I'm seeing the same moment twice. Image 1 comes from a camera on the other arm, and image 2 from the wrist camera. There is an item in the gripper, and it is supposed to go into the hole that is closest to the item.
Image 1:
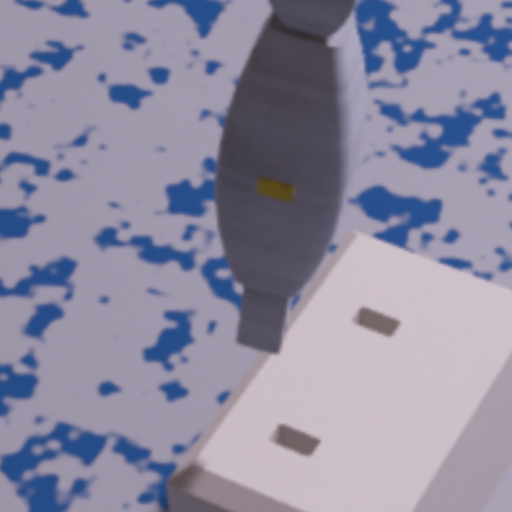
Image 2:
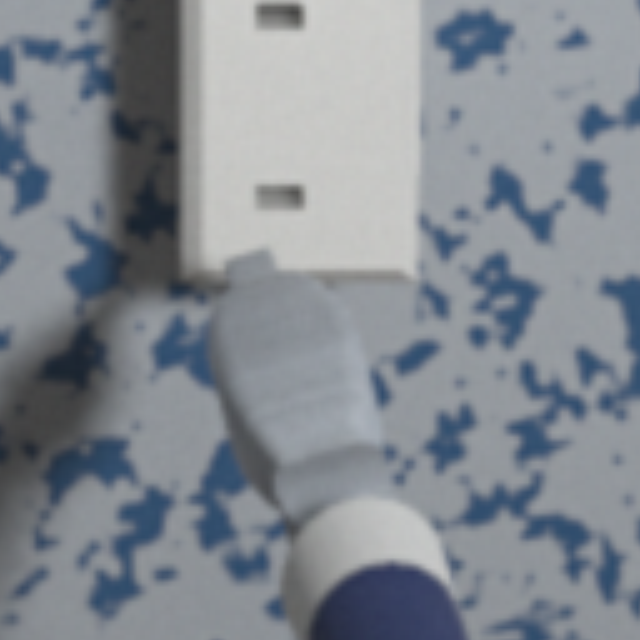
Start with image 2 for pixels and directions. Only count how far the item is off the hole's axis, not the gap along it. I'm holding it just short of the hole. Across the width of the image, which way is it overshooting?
To the left.
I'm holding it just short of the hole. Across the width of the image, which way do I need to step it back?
To the right.
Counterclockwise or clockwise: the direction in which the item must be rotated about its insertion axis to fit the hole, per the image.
clockwise
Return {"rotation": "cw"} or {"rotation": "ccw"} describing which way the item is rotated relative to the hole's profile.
{"rotation": "ccw"}
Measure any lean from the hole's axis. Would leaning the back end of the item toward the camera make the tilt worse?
Yes
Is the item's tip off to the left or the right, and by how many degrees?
The left, 7°
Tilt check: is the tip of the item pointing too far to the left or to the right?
left
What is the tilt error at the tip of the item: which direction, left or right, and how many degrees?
Left, 7°
